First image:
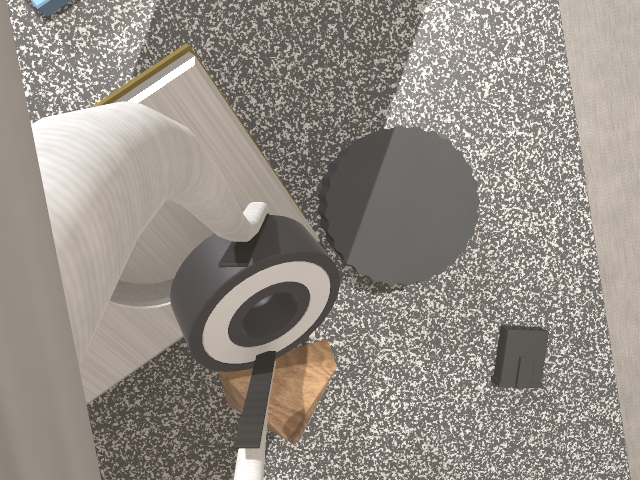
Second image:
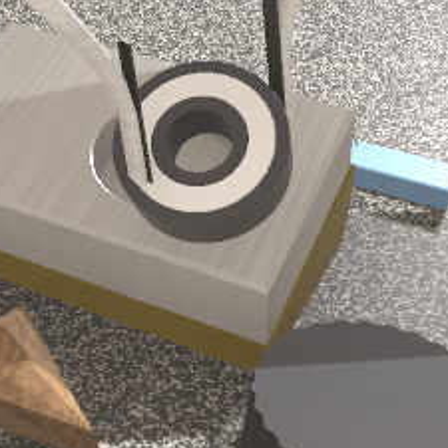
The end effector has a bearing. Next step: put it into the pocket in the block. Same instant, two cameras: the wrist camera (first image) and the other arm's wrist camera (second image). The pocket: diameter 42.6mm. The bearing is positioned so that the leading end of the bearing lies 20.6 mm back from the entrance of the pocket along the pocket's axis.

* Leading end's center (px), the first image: (247, 277)
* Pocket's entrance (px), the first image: (145, 245)
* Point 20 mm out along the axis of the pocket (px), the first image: (144, 278)
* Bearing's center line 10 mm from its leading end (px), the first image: (263, 303)
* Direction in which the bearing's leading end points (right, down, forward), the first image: [-0.51, -0.59, 0.62]
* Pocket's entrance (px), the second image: (167, 149)
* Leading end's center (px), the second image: (207, 162)
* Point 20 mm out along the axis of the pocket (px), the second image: (162, 99)
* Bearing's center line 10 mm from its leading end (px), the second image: (201, 147)
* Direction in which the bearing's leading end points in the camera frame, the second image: [0.23, 0.29, 0.93]
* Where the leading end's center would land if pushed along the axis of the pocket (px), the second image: (209, 214)
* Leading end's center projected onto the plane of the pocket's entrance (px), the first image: (235, 245)

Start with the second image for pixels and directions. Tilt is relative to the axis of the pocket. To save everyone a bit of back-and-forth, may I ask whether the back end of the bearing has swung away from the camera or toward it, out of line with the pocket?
Toward

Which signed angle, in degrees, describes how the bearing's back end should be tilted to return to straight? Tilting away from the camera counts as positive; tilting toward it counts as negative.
+20°

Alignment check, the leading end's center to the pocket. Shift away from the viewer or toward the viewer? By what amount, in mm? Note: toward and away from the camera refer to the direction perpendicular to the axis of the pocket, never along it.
24.2 mm away

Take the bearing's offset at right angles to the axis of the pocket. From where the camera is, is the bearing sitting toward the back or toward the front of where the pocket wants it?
front

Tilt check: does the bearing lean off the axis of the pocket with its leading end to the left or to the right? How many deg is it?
7° right

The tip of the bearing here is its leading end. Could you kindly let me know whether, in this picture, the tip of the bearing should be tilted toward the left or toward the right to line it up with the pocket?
The tip should be tilted toward the left.

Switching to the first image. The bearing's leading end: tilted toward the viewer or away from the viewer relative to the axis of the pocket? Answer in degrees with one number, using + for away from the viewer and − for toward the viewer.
-17
